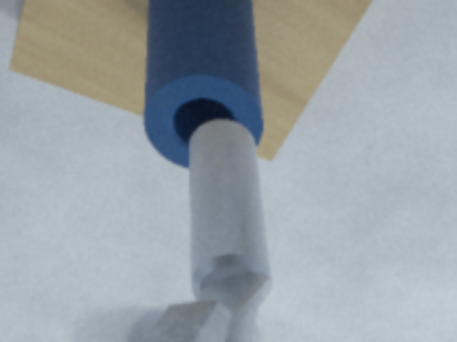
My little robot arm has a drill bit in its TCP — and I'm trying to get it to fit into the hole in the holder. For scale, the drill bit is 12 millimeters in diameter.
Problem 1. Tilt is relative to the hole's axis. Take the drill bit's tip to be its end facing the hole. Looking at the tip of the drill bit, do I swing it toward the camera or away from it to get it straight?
Toward

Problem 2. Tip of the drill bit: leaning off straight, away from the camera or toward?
Away

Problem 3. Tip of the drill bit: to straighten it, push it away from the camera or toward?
Toward

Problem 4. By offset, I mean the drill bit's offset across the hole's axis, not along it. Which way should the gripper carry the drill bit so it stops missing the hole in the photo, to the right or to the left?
It should carry it to the left.

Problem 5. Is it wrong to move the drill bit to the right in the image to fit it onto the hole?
Yes

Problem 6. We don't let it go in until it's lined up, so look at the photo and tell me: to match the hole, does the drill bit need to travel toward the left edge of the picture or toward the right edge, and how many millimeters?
Toward the left edge, 3 mm

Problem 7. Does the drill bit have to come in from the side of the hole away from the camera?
No
